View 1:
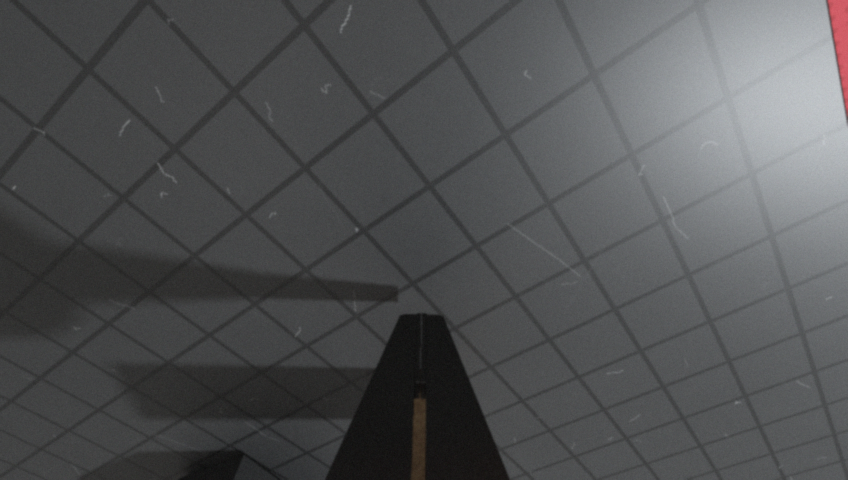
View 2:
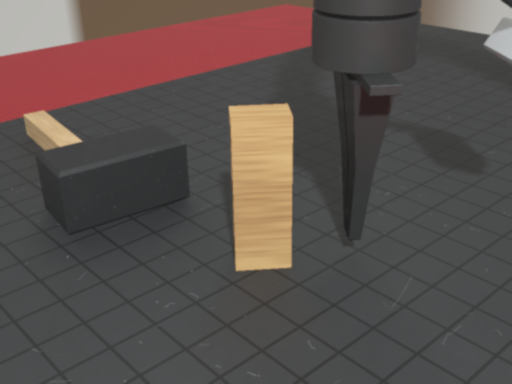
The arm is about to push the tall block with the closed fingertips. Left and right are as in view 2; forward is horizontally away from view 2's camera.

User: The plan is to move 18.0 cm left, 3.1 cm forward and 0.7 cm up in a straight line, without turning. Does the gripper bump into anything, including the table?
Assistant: Yes.
